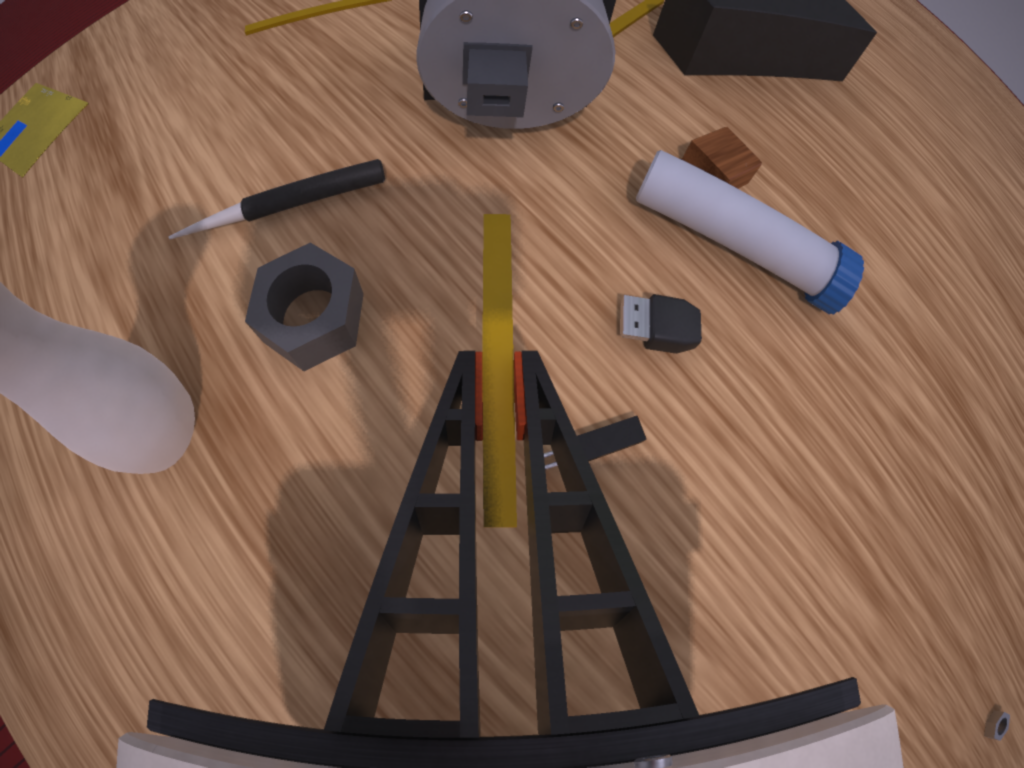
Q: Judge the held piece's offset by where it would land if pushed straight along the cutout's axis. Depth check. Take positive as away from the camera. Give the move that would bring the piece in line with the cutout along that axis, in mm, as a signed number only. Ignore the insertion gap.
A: -1.6
